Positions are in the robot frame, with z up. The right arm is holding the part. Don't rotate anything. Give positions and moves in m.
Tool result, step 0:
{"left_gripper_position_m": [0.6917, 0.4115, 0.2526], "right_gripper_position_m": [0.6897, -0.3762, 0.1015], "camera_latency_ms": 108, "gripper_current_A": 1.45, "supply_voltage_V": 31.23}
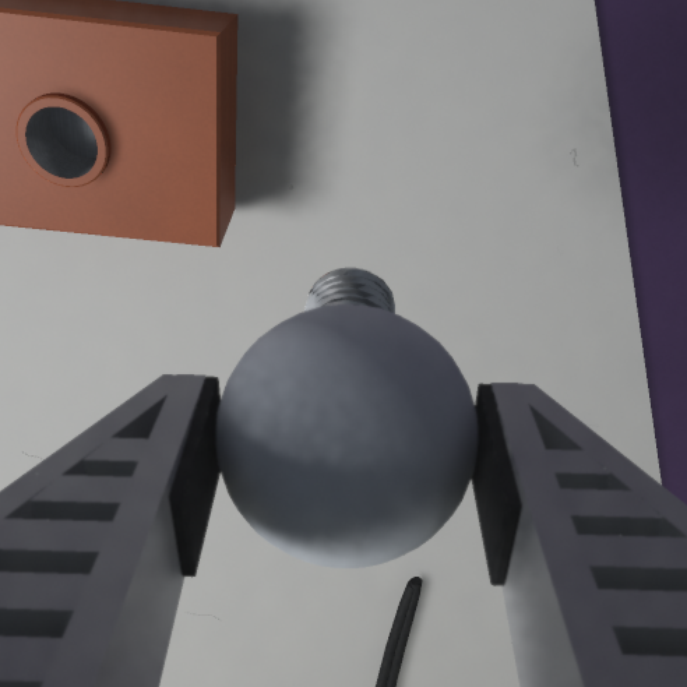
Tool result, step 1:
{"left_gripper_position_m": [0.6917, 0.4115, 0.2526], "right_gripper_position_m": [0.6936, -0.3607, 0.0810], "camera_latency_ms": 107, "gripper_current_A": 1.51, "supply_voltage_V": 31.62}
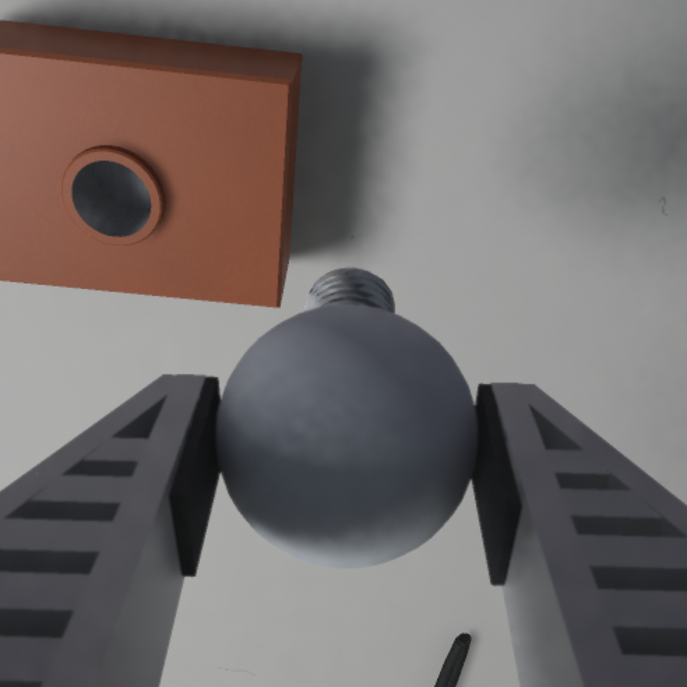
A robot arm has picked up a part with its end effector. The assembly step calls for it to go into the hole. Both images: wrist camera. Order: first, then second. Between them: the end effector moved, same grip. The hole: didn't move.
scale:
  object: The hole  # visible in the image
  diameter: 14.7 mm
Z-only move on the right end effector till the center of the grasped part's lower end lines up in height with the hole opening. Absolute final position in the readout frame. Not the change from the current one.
[0.6936, -0.3607, 0.0511]

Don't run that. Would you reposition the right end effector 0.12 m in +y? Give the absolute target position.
[0.6936, -0.2407, 0.0810]
